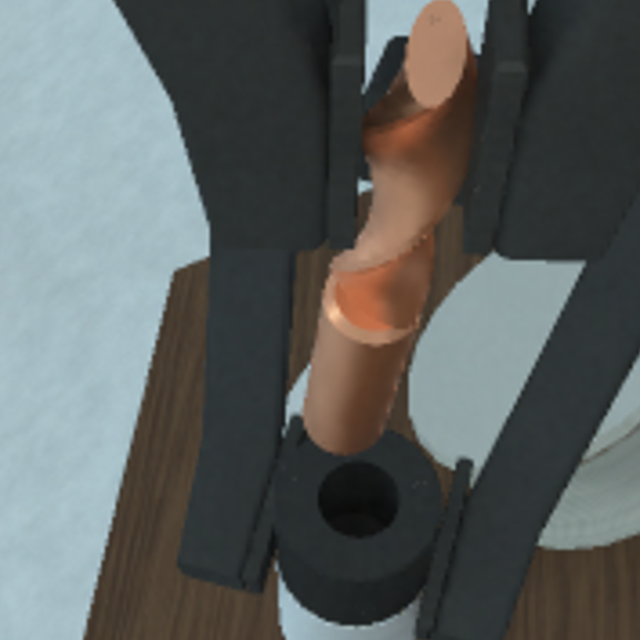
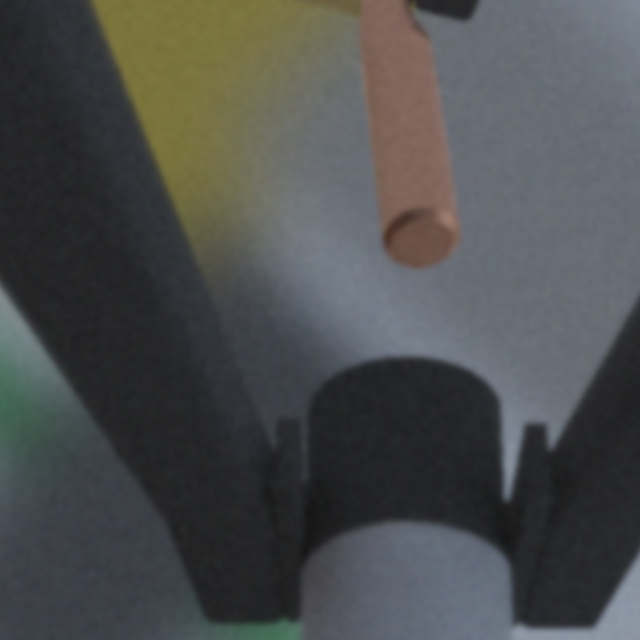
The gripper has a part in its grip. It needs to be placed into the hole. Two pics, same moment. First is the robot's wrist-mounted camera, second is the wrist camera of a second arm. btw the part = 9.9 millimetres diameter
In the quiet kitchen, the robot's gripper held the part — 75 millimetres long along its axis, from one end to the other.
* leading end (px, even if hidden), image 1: x=343, y=417
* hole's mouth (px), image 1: x=358, y=499

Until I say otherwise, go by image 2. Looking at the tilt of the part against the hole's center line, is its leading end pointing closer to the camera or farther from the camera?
closer
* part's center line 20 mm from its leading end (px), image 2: x=407, y=130
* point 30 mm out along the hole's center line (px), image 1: x=366, y=402
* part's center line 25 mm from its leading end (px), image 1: x=365, y=331
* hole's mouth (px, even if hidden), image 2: x=404, y=415
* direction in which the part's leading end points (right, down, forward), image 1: [-0.08, 0.42, 0.91]

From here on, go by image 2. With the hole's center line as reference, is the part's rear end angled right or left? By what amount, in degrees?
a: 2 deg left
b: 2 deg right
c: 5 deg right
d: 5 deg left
d

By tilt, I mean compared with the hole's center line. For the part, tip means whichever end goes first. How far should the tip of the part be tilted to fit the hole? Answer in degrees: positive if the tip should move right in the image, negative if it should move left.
-5°
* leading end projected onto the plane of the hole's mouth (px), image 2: x=425, y=419
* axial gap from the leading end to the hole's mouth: 25.8 mm
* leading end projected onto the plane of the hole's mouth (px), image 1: x=339, y=499

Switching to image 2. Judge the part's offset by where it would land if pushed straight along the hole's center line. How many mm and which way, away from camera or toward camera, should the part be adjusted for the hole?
0.9 mm toward the camera.

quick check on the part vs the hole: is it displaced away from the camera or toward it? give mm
away from the camera, 0.9 mm
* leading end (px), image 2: x=422, y=244
